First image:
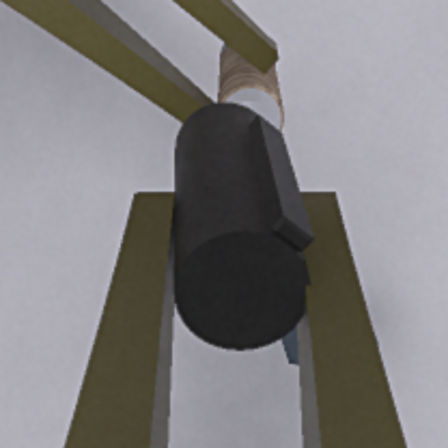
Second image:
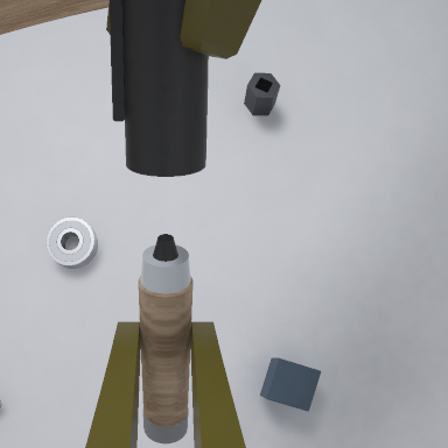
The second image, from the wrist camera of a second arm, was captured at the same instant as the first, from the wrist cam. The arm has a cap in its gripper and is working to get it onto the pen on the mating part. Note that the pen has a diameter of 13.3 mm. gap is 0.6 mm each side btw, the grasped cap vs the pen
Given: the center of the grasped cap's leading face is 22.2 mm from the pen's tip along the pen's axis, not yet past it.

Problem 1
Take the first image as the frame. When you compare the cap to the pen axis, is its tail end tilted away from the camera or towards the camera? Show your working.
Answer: If it were straight, the cap would be seen about 18° from end-on
It's seen about 21° from end-on
Its tail end leans 21 - 18 = 3° away from the camera, so its leading end points towards the camera
Final answer: Away
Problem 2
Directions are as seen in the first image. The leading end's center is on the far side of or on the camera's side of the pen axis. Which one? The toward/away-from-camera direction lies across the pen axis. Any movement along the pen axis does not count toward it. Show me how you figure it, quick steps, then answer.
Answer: The first image: leading end at x=224, y=148, pen at x=251, y=135
The second image: leading end at x=166, y=165, pen at x=165, y=237
Let g be the gap along the axis, d the offset away from the first image's camera, and s the offset to the right in the first image
s ≈ -5.2 mm
In the first image it looks 2.0 mm out along the axis: 0.3 g + 0.95 d + 0.04 s = 2.0
In the second image it looks 16.2 mm out along the axis: 0.88 g + 0.32 d + 0.36 s = 16.2
Solving: g = 22.2 mm, d = -4.7 mm
Final answer: Camera's side
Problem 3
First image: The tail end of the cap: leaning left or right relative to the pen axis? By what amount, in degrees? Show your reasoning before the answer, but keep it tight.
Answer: Leading end at x=224, y=148
50 mm back along its center line: x=241, y=282
If it were straight, that would be at x=220, y=267
The difference has a component of 20.7 px right
At about 7.69 px/mm, that's 20.7 / 7.69 = 2.7 mm
Its tail end leans asin(2.7 / 50) = 3° that way, so its leading end points left
Final answer: Right, 3°
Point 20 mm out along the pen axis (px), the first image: x=253, y=168
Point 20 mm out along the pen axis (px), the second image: x=165, y=163
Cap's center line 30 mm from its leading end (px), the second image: x=165, y=29
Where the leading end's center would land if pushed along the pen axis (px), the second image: x=165, y=251
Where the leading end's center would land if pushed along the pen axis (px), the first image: x=225, y=114
